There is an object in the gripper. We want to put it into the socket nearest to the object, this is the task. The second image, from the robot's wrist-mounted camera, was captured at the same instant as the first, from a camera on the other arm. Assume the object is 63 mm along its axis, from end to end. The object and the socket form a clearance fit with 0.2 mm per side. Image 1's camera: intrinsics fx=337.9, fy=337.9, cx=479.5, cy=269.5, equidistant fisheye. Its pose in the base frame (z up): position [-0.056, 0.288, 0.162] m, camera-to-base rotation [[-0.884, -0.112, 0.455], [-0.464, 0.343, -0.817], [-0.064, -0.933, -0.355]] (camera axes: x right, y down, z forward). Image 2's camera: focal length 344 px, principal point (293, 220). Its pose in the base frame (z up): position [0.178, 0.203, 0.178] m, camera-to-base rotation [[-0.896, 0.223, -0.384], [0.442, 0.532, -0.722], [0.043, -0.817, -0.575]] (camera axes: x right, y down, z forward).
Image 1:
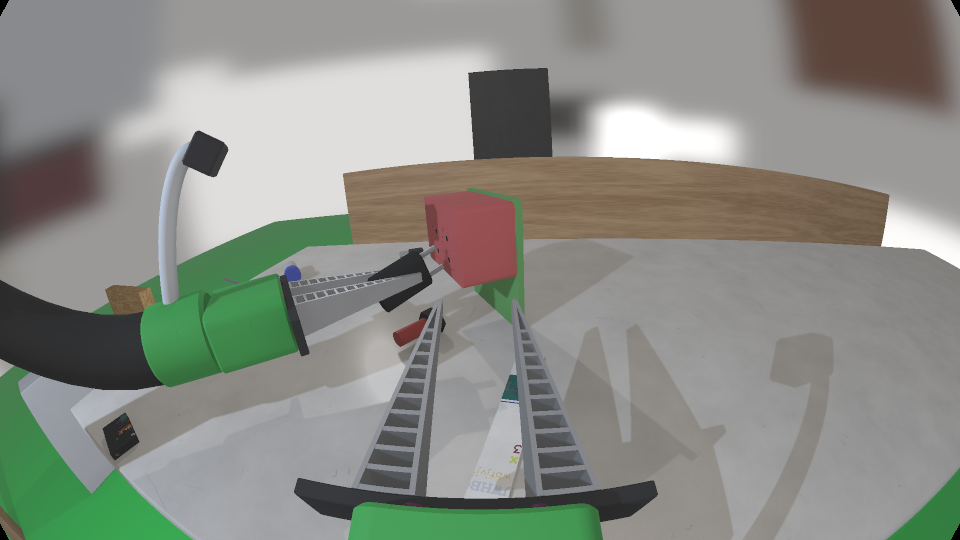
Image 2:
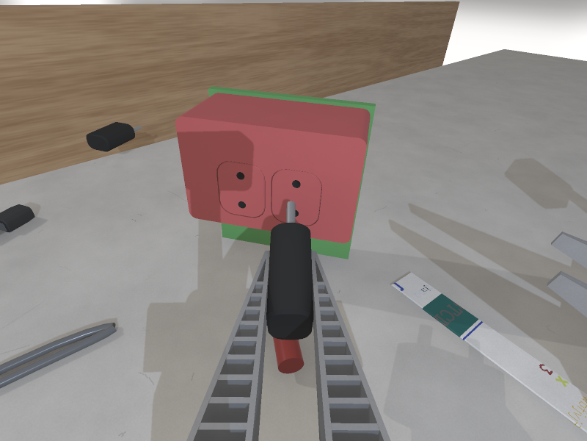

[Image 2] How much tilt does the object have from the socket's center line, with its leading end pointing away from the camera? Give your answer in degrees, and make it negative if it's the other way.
-13
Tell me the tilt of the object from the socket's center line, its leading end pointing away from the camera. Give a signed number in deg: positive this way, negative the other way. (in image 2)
-13
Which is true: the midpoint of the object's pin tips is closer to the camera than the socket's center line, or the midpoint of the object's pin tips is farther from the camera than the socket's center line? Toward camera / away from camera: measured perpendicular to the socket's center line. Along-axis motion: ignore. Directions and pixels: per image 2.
Farther
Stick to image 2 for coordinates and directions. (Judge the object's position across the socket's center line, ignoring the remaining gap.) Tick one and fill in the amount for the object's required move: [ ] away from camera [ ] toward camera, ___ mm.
Toward camera, 5 mm
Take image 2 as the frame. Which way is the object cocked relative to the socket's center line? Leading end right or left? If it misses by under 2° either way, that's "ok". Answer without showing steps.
Left
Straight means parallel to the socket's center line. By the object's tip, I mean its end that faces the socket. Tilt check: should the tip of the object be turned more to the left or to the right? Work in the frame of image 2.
right
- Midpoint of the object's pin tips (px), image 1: (439, 256)
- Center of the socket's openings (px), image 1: (447, 249)
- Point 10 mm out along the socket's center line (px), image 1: (436, 251)
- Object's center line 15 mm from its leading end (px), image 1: (425, 265)
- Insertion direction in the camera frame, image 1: [0.91, -0.20, 0.35]
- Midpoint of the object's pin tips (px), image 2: (290, 214)
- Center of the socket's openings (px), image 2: (295, 199)
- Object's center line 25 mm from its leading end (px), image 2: (290, 253)
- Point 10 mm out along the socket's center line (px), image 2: (291, 208)
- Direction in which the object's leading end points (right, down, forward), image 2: [0.00, -0.79, 0.62]
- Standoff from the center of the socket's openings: 0.8 cm
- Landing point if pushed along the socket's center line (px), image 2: (294, 206)
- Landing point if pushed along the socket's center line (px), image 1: (448, 254)
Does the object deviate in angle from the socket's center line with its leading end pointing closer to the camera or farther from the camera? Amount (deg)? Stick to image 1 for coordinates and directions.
7° farther
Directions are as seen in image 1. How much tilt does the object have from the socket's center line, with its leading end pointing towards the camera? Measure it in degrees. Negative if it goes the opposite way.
-7
